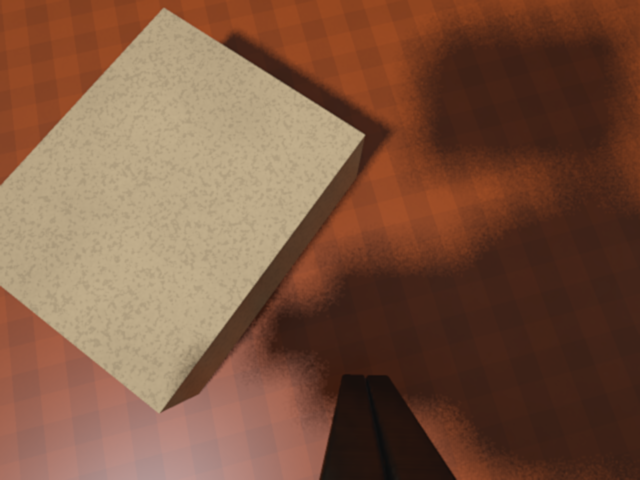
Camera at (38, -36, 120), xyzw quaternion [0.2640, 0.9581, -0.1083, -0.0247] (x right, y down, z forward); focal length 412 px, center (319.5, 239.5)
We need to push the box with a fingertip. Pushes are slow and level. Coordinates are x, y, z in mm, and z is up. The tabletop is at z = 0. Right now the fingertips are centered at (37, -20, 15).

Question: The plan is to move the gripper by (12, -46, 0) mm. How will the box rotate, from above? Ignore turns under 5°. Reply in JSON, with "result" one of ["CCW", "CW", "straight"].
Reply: {"result": "straight"}

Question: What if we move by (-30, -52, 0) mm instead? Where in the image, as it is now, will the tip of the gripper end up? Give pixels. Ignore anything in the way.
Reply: (354, 158)
